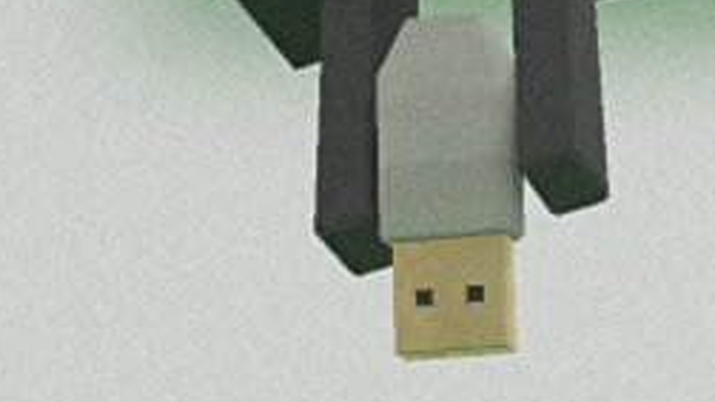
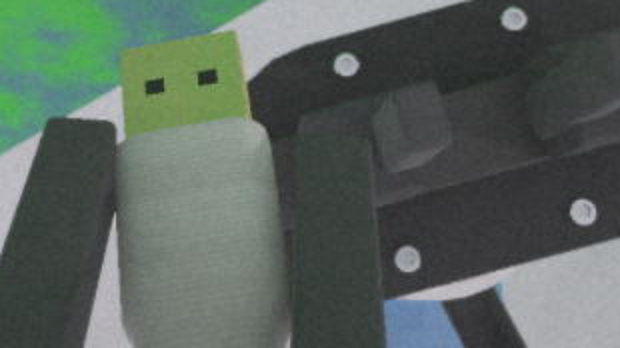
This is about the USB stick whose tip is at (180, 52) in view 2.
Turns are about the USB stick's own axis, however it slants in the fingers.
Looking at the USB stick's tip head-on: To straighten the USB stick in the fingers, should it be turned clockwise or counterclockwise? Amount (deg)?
counterclockwise, 10°
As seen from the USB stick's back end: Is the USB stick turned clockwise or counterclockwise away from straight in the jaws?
counterclockwise
